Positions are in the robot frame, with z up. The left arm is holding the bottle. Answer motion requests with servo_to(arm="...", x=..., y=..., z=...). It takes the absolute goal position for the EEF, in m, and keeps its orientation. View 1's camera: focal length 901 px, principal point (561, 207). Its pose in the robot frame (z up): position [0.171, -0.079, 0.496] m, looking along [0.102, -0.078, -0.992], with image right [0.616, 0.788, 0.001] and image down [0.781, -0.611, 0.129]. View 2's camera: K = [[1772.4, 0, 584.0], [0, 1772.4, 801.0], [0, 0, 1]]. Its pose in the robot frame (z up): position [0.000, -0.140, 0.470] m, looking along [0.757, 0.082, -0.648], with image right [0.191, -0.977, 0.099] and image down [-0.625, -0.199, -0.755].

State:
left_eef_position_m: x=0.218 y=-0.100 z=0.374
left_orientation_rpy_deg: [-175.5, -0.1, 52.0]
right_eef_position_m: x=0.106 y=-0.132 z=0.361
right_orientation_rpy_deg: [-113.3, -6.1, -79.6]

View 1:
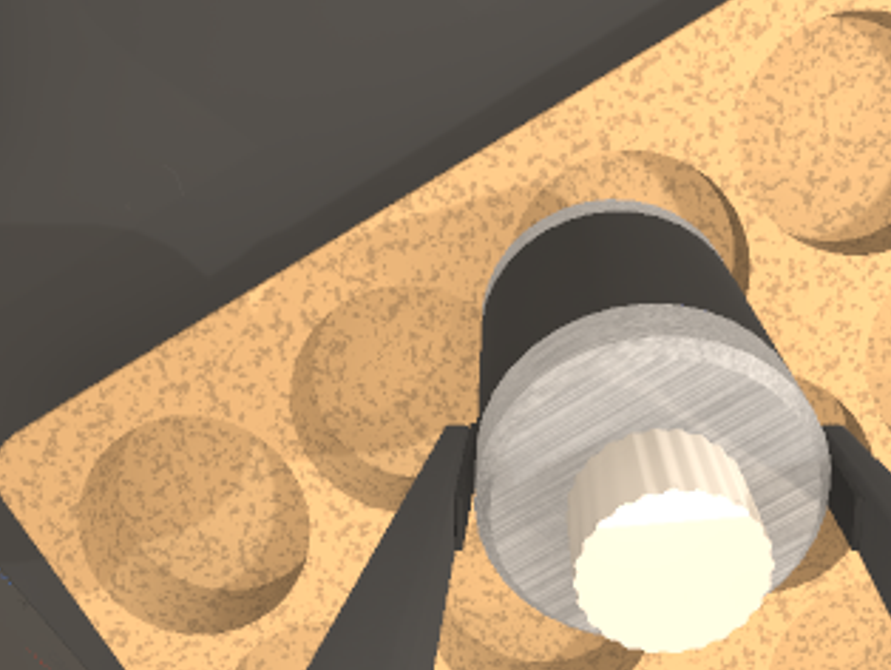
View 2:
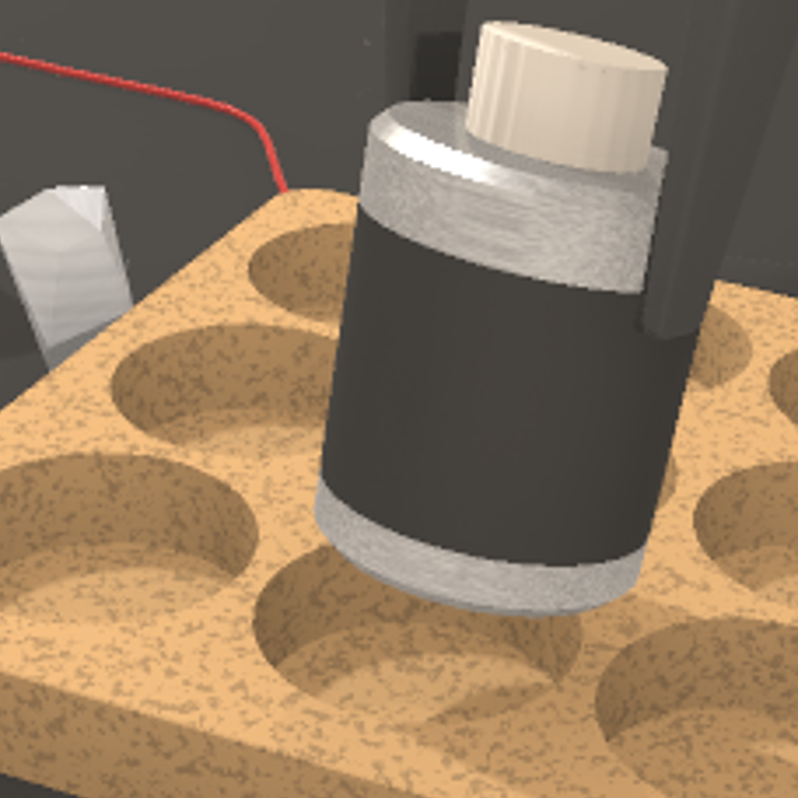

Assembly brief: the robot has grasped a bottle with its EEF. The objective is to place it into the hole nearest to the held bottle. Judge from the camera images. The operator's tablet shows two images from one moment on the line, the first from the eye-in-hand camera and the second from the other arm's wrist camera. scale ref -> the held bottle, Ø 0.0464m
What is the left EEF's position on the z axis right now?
0.374
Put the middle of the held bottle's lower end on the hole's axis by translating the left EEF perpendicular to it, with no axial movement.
servo_to(arm="left", x=0.217, y=-0.093, z=0.374)
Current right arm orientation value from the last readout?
[-113.3, -6.1, -79.6]
